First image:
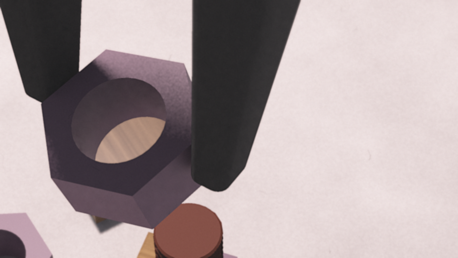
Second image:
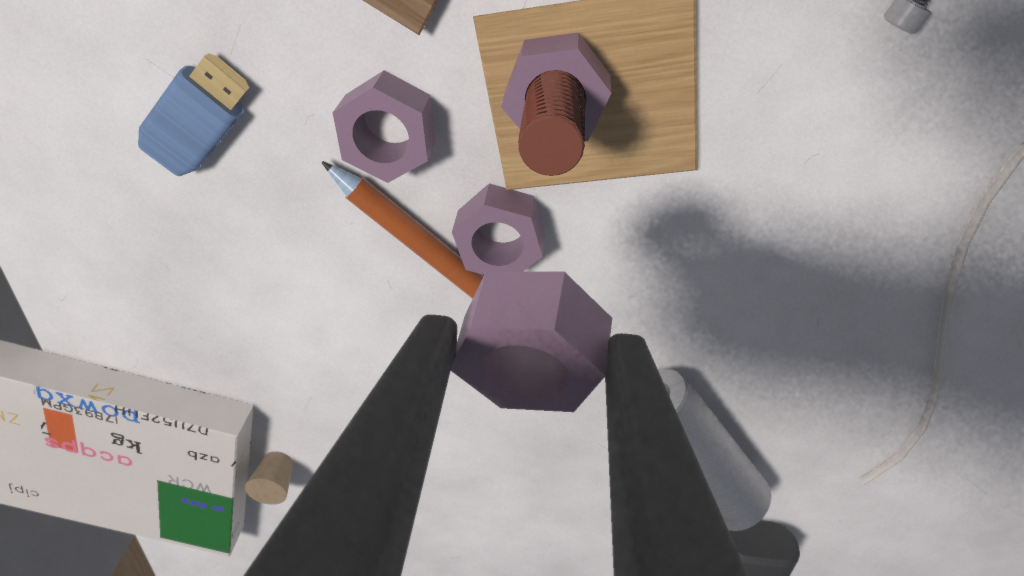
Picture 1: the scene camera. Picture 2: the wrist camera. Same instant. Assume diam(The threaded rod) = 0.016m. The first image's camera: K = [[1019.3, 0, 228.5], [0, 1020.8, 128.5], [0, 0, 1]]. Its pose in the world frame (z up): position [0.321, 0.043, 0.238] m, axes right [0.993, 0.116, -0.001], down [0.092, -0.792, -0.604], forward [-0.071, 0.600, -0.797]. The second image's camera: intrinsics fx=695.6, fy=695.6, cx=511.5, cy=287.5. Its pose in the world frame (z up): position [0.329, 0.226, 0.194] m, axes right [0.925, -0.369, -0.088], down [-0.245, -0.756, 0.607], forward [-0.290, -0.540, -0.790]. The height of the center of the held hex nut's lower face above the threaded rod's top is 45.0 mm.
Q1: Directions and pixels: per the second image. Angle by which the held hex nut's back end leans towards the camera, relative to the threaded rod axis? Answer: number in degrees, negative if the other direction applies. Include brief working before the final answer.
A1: Leading end at (536, 315)
10 mm back along its center line: (528, 356)
If it were straight, that would be at (533, 349)
The difference has a component of 8.2 px farther from the camera
At about 3.97 px/mm, that's 8.2 / 3.97 = 2.1 mm
Its back end leans asin(2.1 / 10) = 12° that way, so its leading end points closer to the camera
=> -12
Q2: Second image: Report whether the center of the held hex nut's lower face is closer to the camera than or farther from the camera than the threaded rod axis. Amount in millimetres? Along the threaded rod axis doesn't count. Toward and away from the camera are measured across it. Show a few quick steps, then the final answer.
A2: The second image: leading end at (536, 315), threaded rod at (550, 147)
The first image: leading end at (139, 156), threaded rod at (187, 231)
Let g be the gap along the axis, d the offset away from the second image's camera, and s the offset to the right in the second image
s ≈ 0.4 mm
In the second image it looks 32.3 mm out along the axis: 0.44 g + 0.9 d = 32.3
In the first image it looks 13.7 mm out along the axis: 0.52 g - 0.69 d - 0.5 s = 13.7
Solving: g = 45.1 mm, d = 13.8 mm
=> farther, 13.8 mm
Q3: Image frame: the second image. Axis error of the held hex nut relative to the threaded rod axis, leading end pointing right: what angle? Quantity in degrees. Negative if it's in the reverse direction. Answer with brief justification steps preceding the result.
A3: Leading end at (536, 315)
10 mm back along its center line: (528, 356)
If it were straight, that would be at (533, 349)
The difference has a component of 4.5 px left
At about 5.4 px/mm, that's 4.5 / 5.4 = 0.8 mm
Its back end leans asin(0.8 / 10) = 5° that way, so its leading end points right
=> 5
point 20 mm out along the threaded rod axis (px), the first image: (184, 180)
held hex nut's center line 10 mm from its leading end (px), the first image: (124, 129)
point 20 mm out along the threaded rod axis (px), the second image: (546, 189)
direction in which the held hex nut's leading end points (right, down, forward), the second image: [0.18, -0.75, 0.64]
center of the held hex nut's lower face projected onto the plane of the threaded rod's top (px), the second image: (547, 199)
